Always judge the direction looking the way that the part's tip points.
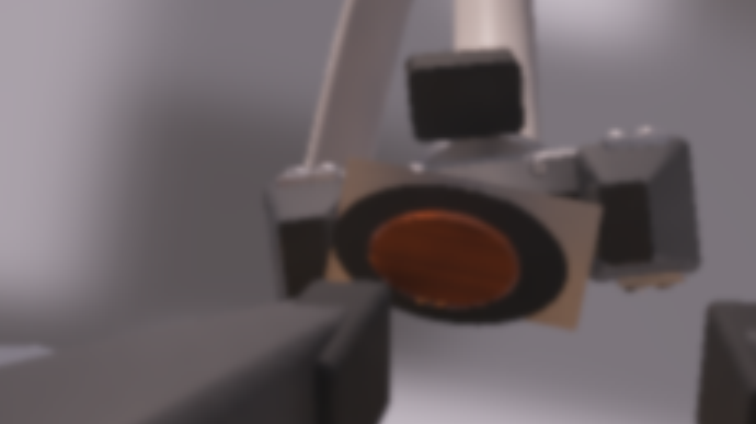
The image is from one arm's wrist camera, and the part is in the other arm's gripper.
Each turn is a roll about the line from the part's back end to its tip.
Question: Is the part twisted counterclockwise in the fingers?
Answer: Yes

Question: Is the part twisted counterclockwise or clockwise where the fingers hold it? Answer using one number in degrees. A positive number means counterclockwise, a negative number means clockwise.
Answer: 17.6
